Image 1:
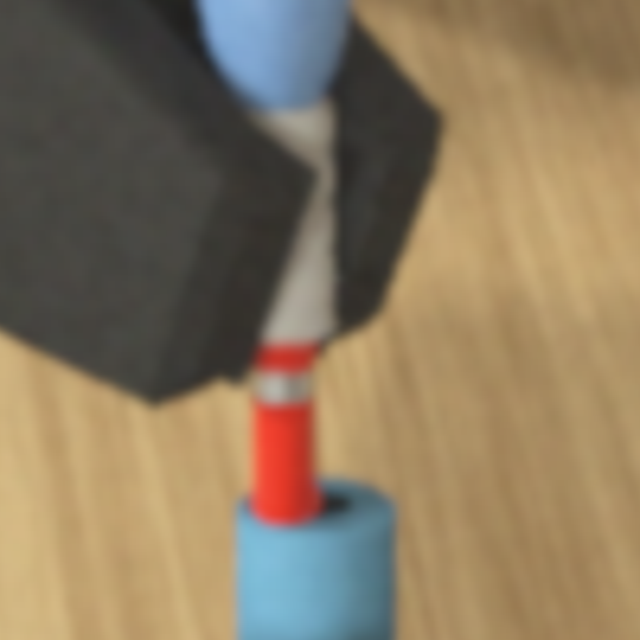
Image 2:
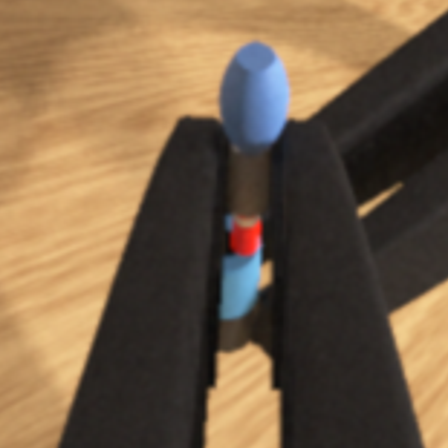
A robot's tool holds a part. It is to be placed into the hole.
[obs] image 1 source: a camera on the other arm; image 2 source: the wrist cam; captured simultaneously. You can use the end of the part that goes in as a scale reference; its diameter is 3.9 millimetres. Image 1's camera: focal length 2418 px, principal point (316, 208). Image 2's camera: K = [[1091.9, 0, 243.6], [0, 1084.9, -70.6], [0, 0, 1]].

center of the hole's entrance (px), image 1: (316, 503)
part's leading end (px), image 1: (286, 512)
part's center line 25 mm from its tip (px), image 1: (278, 104)
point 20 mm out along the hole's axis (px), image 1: (316, 182)
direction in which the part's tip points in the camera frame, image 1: [0.01, 0.96, 0.27]
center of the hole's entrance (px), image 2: (227, 243)
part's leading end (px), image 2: (244, 244)
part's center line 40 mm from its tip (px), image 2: (255, 63)
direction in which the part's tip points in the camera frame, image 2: [-0.03, 0.74, 0.67]
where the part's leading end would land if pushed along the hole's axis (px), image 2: (244, 245)
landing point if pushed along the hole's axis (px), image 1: (286, 515)
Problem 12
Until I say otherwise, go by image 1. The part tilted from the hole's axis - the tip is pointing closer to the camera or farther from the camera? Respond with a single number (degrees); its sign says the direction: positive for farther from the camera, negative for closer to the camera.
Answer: 1
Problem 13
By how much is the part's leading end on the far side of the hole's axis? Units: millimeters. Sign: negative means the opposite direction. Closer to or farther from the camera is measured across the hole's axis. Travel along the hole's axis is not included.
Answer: -2
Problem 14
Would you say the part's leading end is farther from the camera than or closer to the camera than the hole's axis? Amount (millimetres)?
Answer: closer, 2 mm
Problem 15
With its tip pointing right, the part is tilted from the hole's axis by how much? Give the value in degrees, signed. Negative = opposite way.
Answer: 1
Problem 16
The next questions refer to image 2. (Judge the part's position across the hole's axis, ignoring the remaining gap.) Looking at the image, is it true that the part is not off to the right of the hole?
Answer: No
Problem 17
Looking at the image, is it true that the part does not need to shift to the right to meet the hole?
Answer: Yes
